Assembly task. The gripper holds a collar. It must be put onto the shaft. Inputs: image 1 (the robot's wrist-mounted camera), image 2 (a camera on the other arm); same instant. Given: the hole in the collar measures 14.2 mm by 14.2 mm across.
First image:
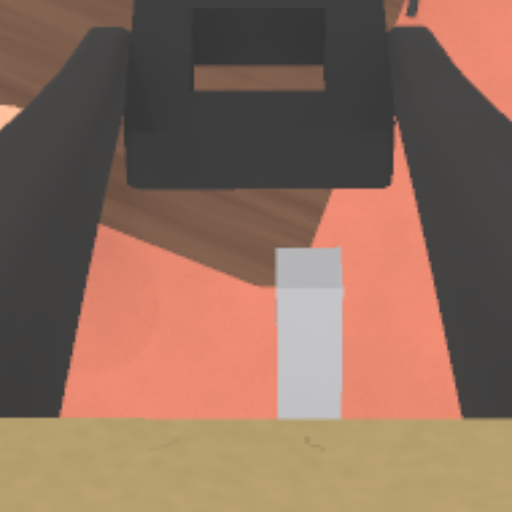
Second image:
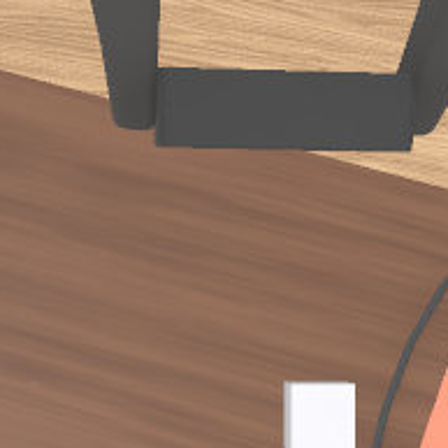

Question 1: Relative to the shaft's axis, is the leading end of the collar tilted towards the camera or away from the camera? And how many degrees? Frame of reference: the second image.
5 deg away
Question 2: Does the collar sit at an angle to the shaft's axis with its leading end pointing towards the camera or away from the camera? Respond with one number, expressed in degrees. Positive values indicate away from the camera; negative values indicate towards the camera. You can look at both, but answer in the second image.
5
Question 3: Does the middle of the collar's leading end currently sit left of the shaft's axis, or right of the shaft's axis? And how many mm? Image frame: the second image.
4.9 mm left
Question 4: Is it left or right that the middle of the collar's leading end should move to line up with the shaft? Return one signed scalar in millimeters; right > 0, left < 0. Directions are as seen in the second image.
4.9
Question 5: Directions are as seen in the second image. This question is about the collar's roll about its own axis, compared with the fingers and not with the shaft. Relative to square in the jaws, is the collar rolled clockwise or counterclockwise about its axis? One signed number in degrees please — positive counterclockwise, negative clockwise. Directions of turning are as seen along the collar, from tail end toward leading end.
0
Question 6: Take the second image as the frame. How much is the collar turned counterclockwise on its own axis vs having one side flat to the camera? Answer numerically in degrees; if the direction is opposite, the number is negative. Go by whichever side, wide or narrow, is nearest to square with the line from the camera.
5
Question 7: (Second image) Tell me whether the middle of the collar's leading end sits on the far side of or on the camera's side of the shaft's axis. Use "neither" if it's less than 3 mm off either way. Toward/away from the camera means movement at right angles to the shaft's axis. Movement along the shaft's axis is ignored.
camera's side
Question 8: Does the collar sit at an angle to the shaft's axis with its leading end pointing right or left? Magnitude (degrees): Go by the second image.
1 deg left
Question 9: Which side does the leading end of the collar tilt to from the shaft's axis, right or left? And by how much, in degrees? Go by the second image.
1 deg left
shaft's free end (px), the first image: (309, 267)
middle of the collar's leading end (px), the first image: (258, 106)
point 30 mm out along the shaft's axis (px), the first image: (309, 50)
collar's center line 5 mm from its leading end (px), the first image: (258, 69)
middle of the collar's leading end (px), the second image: (276, 149)
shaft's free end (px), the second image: (319, 383)
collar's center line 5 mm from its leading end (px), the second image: (276, 103)
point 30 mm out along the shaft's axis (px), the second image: (318, 123)
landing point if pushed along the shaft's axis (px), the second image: (277, 385)
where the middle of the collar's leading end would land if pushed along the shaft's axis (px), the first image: (261, 298)
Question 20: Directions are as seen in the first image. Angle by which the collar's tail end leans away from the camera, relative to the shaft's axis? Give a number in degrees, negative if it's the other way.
-6
